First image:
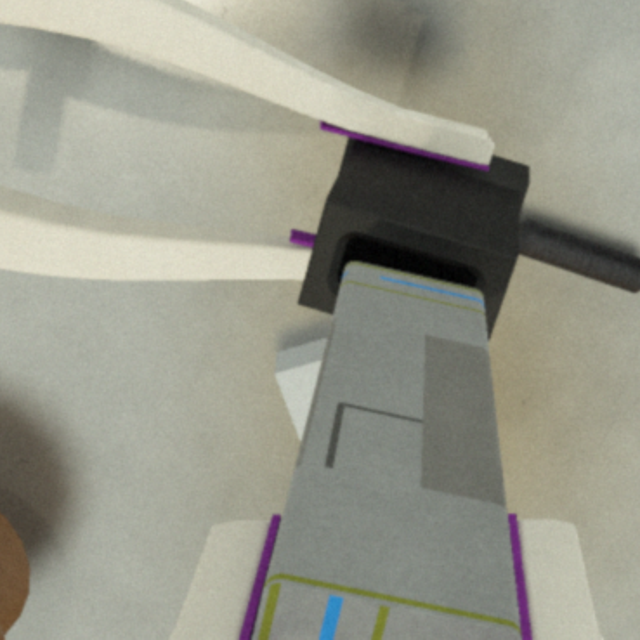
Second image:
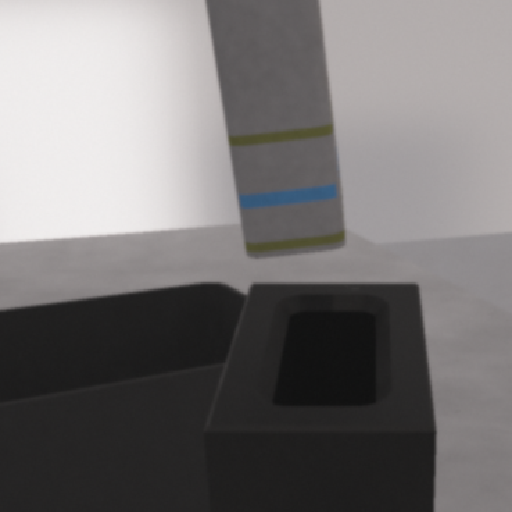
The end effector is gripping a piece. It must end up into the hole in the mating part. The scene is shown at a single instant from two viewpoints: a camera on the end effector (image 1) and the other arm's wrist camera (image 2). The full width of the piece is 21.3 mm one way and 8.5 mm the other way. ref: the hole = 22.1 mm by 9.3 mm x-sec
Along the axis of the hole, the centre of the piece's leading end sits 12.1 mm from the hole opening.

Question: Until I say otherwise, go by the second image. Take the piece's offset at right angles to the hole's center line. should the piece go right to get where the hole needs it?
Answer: yes
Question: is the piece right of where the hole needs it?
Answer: no
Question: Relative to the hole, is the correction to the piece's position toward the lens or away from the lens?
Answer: Toward the lens
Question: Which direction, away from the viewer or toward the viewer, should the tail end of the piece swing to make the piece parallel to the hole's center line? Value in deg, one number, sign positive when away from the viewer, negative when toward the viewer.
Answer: -3
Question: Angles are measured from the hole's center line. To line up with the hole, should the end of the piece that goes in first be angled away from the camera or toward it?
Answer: away
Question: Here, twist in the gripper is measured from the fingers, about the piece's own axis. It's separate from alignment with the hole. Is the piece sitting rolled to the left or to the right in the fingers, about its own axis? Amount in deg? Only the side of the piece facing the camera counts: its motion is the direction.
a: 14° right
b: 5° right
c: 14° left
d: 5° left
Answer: c
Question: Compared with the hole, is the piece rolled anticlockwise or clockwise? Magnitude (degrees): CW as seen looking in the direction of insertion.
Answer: 3° anticlockwise
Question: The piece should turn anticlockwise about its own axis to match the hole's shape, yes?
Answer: no
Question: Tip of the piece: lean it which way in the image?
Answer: Left
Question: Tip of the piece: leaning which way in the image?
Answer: Right
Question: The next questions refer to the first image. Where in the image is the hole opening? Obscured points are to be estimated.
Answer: (405, 282)
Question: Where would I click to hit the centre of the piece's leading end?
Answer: (410, 301)
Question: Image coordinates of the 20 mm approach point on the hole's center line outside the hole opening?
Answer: (392, 336)
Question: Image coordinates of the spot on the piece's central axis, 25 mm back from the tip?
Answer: (405, 364)
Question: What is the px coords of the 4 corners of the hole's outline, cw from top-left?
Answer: (347, 237), (479, 276), (462, 326), (333, 287)
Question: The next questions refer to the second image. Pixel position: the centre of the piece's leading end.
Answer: (299, 220)
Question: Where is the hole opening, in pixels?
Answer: (328, 343)
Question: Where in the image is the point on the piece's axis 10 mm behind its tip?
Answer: (284, 112)
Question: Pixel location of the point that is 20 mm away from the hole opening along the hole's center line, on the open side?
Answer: (324, 139)
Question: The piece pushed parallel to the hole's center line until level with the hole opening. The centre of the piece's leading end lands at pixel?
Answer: (303, 338)
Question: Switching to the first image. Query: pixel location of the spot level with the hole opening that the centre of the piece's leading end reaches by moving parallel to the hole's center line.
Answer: (417, 270)
